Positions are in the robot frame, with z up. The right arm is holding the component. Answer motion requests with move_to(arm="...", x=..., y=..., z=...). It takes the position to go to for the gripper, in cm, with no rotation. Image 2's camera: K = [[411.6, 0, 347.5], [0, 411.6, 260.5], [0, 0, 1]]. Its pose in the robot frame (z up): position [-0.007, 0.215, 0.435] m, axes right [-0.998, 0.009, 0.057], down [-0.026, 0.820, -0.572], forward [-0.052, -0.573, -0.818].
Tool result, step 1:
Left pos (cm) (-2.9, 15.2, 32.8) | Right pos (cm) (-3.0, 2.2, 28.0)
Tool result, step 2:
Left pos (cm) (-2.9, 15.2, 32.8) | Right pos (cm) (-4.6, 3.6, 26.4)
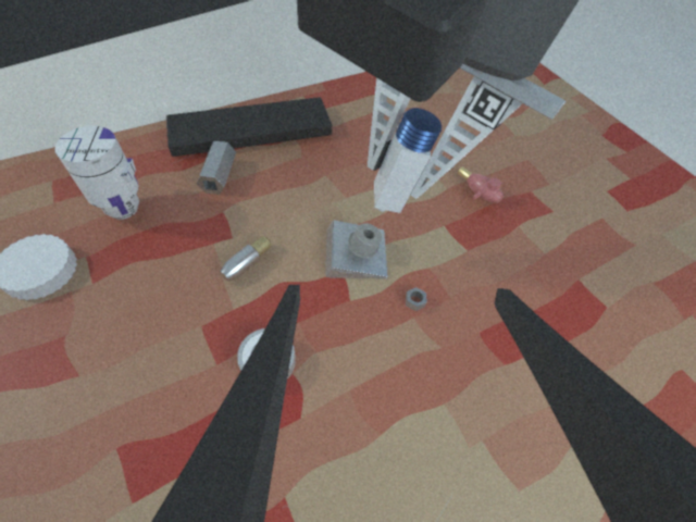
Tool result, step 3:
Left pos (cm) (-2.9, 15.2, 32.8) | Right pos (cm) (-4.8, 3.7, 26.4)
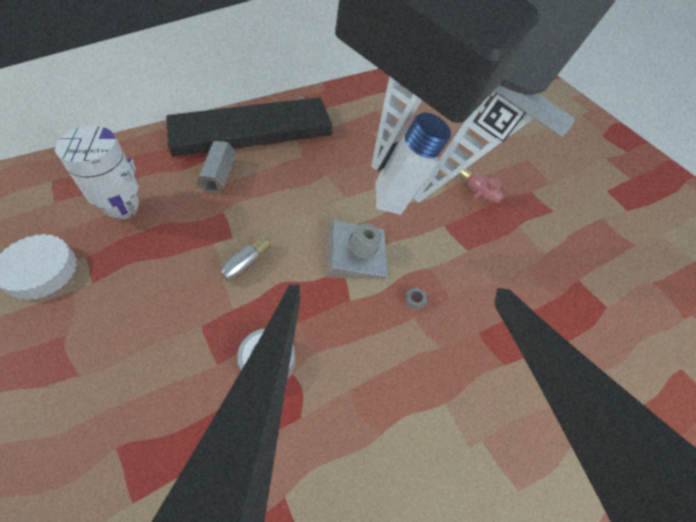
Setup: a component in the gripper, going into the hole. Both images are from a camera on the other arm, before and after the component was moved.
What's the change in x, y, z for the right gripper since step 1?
(-1.8, 1.5, -1.6)
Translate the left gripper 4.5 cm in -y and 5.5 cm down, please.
move_to(arm="left", x=-2.9, y=10.7, z=27.3)
